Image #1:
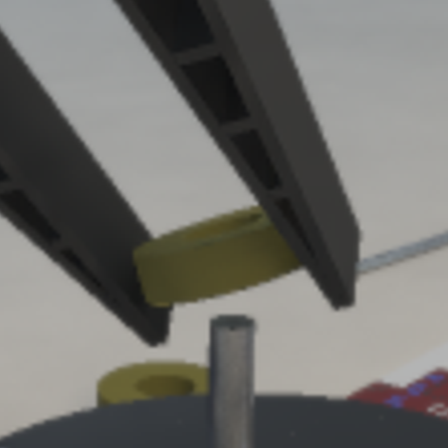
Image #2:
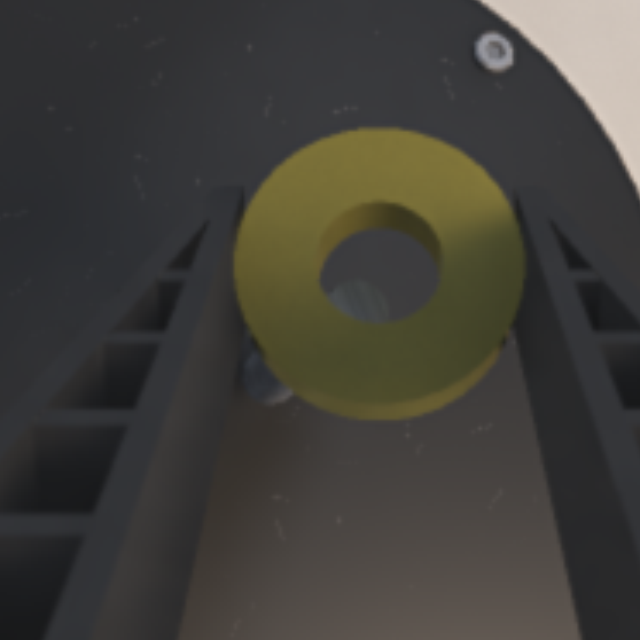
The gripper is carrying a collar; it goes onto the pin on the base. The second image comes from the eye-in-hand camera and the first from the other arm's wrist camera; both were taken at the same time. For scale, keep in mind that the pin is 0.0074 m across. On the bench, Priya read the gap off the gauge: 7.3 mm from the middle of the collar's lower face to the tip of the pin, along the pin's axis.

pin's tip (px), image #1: (232, 322)
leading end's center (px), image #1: (236, 276)
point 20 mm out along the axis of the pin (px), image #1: (235, 201)
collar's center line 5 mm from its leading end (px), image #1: (227, 246)
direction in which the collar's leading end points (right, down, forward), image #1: [0.29, 0.93, 0.23]
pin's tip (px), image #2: (357, 312)
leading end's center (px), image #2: (379, 285)
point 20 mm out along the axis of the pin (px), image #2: (419, 266)
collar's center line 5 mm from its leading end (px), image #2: (379, 271)
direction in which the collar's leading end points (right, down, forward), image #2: [0.00, 0.33, 0.94]
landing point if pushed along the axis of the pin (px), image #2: (358, 301)
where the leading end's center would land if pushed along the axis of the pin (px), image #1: (235, 319)

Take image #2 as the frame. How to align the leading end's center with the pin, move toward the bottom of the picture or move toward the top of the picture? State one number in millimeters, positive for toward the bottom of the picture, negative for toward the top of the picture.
1

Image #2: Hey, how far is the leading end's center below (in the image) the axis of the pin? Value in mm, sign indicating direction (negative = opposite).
-1

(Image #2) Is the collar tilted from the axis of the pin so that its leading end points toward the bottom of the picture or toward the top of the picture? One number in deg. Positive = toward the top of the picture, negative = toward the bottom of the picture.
-3

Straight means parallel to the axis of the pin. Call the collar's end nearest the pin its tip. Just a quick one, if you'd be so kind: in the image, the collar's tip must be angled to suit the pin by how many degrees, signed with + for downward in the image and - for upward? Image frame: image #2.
-3°

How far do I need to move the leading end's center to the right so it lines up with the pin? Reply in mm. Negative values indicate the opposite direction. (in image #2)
0

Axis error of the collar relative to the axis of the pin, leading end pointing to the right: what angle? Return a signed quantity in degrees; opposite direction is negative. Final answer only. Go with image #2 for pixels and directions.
19

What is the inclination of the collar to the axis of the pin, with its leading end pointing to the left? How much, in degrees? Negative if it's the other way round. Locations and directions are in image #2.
-19

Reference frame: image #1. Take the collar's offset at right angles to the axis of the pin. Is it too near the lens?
No

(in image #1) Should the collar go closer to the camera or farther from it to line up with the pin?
Closer
